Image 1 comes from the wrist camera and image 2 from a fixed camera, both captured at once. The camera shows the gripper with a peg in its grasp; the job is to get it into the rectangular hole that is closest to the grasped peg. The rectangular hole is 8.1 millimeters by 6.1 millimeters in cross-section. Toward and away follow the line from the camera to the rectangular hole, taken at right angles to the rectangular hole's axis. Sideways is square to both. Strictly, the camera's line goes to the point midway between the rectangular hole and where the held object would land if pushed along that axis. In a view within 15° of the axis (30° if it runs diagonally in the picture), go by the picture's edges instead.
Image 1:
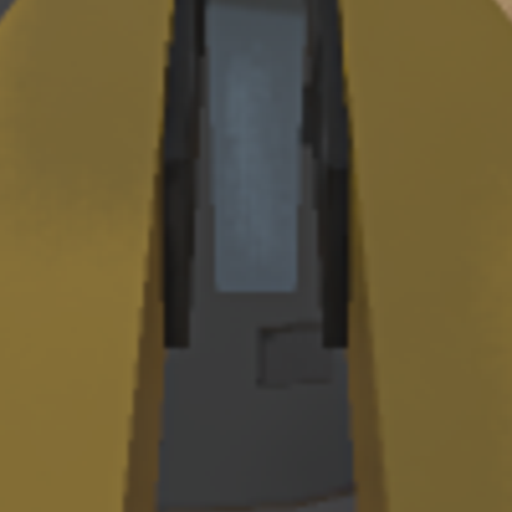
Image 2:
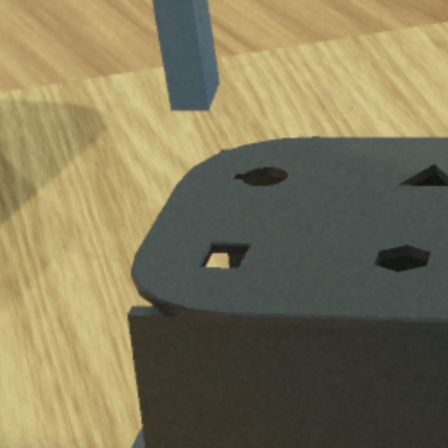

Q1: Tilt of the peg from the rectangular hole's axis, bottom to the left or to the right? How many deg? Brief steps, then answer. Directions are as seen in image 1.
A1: Bottom at (255, 264)
30 mm back along its center line: (255, 108)
If it were straight, that would be at (198, 111)
The difference has a component of 54.7 px to the right
At about 11.27 px/mm, that's 54.7 / 11.27 = 4.9 mm
Its rear end leans asin(4.9 / 30) = 9° that way, so its bottom points to the left
=> left, 9°
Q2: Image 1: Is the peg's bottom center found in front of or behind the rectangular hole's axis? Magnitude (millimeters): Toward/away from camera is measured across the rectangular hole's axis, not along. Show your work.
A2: Image 1: bottom at (255, 264), rectangular hole at (295, 352)
Image 2: bottom at (195, 98), rectangular hole at (224, 254)
Let g be the gap along the axis, d the offset away from image 1's camera, and s the offset to the right in image 1
s ≈ -0.7 mm
In image 1 it looks 8.8 mm out along the axis: 0.4 g + 0.91 d = 8.8
In image 2 it looks 23.6 mm out along the axis: 0.9 g + 0.04 d - 0.43 s = 23.6
Solving: g = 26.0 mm, d = -1.7 mm
=> in front, 1.7 mm
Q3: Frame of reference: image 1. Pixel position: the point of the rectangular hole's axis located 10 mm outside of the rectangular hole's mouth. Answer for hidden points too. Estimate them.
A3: (281, 313)
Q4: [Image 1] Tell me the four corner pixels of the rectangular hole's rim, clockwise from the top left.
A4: (260, 326), (330, 321), (332, 379), (260, 384)
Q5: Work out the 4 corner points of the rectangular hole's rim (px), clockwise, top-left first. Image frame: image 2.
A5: (212, 243), (249, 243), (238, 266), (199, 266)
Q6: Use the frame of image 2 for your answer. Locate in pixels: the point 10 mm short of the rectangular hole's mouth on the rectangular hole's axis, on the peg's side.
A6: (218, 196)
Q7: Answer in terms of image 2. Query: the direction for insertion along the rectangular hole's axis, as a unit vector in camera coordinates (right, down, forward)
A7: [0.09, 0.84, 0.53]
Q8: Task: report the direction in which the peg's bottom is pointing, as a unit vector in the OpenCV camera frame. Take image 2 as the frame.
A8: [0.13, 0.74, 0.66]
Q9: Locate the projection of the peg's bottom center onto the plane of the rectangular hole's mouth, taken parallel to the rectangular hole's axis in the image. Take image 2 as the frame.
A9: (212, 254)
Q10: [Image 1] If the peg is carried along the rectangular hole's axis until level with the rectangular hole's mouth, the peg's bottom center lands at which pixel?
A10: (296, 371)
